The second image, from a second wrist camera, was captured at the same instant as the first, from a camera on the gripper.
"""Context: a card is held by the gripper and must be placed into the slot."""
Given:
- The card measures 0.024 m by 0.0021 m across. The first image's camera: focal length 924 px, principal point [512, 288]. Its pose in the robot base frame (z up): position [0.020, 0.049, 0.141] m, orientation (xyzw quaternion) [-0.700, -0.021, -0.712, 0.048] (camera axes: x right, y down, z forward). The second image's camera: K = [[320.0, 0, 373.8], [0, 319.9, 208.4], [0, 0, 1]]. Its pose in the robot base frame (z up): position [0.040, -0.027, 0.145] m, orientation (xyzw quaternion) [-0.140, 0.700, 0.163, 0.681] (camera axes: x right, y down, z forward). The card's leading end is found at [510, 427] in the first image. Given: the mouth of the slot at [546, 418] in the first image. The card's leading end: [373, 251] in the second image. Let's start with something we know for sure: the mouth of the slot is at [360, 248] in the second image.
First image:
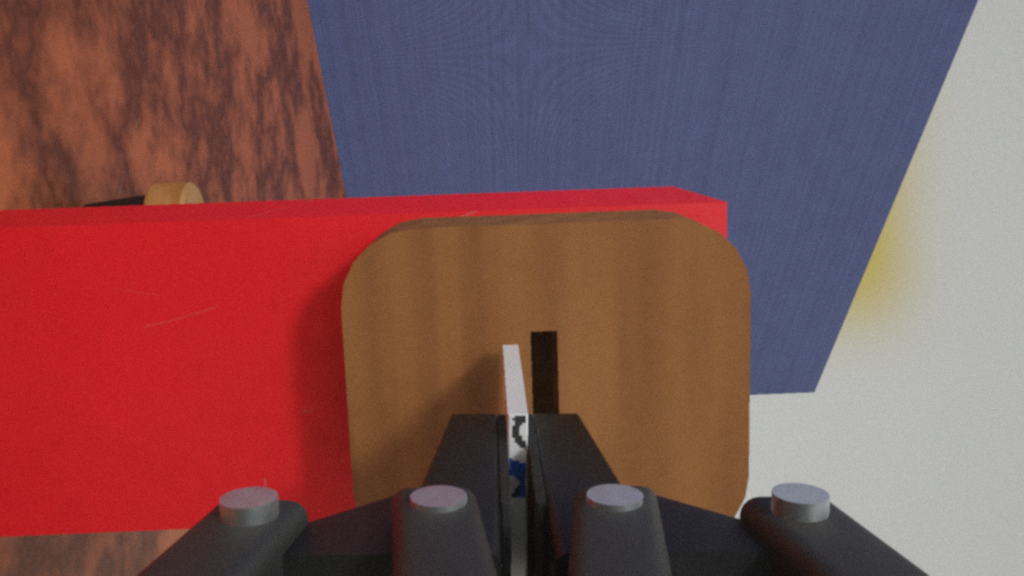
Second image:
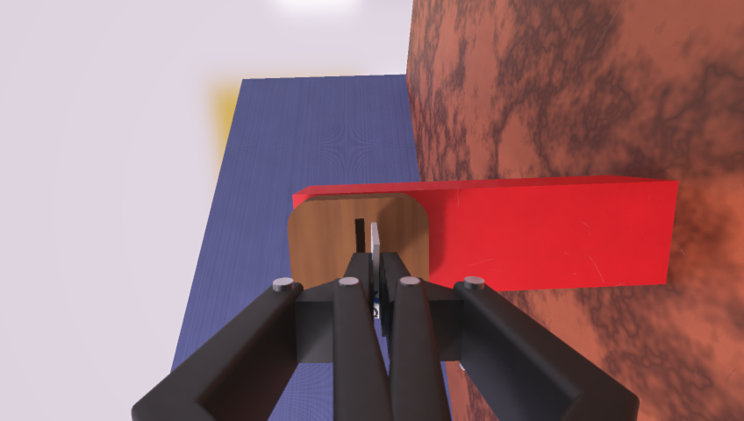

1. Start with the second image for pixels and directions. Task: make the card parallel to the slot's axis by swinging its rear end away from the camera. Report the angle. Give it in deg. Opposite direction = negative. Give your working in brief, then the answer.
If it were straight, the card would be seen about 17° from end-on
It's seen about 17° from end-on
Its rear end leans 17 - 17 = 0°
Answer: 0
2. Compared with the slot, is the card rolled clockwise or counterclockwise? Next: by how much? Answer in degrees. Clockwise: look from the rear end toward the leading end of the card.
Clockwise, 2°
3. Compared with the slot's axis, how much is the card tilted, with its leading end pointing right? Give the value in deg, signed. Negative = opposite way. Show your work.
Leading end at [373, 251]
30 mm back along its center line: [376, 279]
If it were straight, that would be at [376, 279]
The difference has a component of 0.0 px right
At about 3.21 px/mm, that's 0.0 / 3.21 = 0.0 mm
Its rear end leans asin(0.0 / 30) = 0° that way
Answer: 0
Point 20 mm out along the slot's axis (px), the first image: [556, 467]
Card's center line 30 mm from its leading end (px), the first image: [516, 514]
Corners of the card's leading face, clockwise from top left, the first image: [502, 344], [518, 344], [517, 508], [502, 508]
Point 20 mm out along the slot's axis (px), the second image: [359, 265]
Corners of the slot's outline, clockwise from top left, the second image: [354, 218], [364, 218], [366, 278], [357, 278]
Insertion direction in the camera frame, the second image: [-0.03, -0.17, 0.99]
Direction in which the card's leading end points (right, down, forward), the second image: [-0.03, -0.17, 0.99]
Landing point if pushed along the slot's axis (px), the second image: [373, 248]
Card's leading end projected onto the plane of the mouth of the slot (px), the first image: [509, 419]
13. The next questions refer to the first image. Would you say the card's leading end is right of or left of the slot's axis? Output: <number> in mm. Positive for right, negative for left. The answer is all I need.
-5.3
